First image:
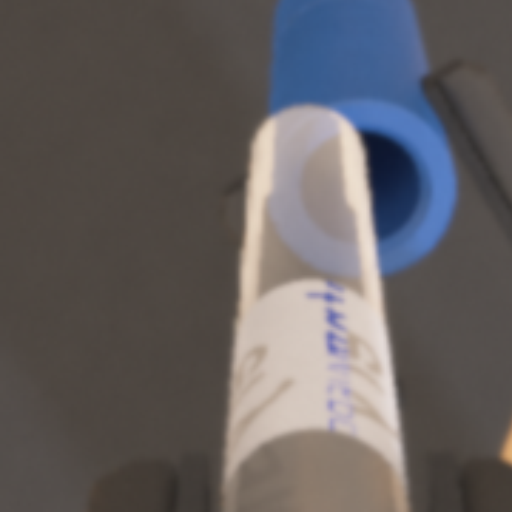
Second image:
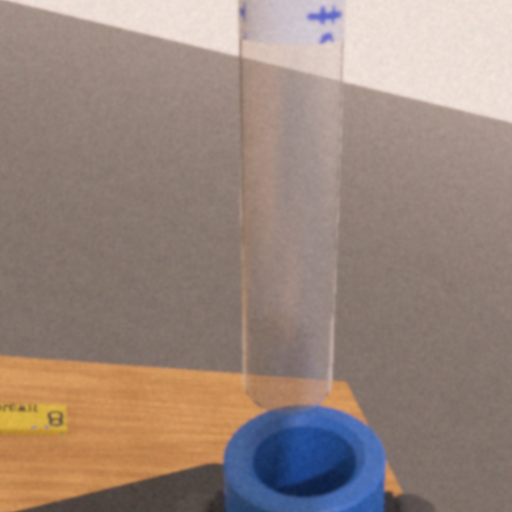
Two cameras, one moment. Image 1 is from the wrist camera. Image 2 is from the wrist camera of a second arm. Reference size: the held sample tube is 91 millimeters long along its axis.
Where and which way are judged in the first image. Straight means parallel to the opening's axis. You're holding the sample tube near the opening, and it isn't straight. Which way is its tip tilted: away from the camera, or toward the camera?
away
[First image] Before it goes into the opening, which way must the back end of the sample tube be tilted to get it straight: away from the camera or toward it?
The back end must be tilted 2° away from the camera.
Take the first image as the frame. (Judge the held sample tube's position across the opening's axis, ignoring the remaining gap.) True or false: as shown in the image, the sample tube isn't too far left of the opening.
False
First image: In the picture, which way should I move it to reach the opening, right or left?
right
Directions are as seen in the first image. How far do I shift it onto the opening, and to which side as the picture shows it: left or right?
5.4 mm to the right
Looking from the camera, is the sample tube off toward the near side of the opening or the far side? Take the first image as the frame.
Near side
